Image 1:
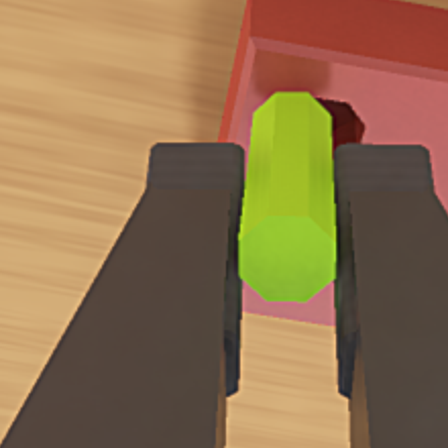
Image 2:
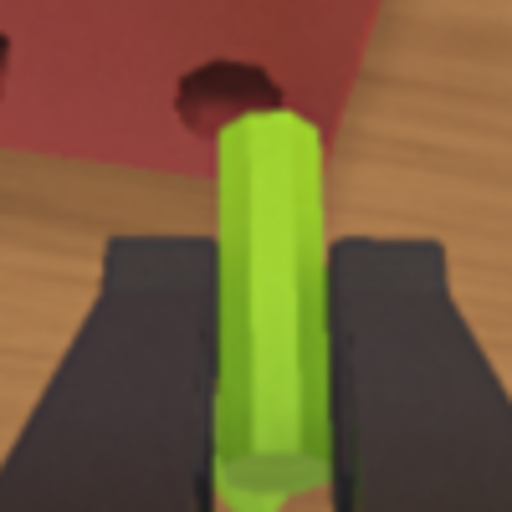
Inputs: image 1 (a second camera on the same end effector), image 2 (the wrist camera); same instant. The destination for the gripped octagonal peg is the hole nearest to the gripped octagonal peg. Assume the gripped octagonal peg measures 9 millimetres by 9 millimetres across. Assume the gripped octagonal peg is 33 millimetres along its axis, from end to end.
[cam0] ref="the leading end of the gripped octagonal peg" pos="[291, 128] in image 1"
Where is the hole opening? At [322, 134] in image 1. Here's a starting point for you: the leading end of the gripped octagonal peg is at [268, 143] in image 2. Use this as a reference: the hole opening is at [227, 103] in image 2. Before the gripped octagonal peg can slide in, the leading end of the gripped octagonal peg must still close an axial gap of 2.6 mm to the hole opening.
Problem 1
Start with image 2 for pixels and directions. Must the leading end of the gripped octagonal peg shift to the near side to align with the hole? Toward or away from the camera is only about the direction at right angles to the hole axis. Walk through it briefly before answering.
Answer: Image 2: tip at [268, 143], hole at [227, 103]
Image 1: tip at [291, 128], hole at [322, 134]
Let g be the gap along the axis, d the offset away from image 2's camera, and s the offset to the right in image 2
s ≈ 3.8 mm
In image 2 it looks 3.5 mm out along the axis: 0.66 g + 0.75 d - 0.02 s = 3.5
In image 1 it looks -0.9 mm out along the axis: 0.55 g - 0.83 d - 0.07 s = -0.9
Solving: g = 2.6 mm, d = 2.5 mm
=> Yes
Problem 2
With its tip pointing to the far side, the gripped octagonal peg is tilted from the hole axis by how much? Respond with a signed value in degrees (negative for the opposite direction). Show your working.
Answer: Tip at [268, 143]
30 mm back along its center line: [275, 438]
If it were straight, that would be at [268, 402]
The difference has a component of 42.4 px to the far side
At about 7.14 px/mm, that's 42.4 / 7.14 = 5.9 mm
Its tail end leans asin(5.9 / 30) = 11° that way, so its tip points to the near side
=> -11
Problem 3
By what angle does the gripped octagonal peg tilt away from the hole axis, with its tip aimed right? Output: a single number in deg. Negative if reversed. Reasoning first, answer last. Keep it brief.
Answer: Tip at [268, 143]
30 mm back along its center line: [275, 438]
If it were straight, that would be at [268, 402]
The difference has a component of 9.0 px right
At about 12.21 px/mm, that's 9.0 / 12.21 = 0.7 mm
Its tail end leans asin(0.7 / 30) = 1° that way, so its tip points left
=> -1
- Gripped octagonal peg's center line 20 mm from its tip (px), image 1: [289, 200]
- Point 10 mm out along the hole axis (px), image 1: [325, 182]
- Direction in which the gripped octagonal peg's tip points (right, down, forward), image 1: [0.06, -0.46, 0.89]
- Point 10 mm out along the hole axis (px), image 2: [225, 179]
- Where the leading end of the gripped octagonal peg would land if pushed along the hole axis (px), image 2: [268, 123]
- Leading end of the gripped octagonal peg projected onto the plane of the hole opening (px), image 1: [291, 116]
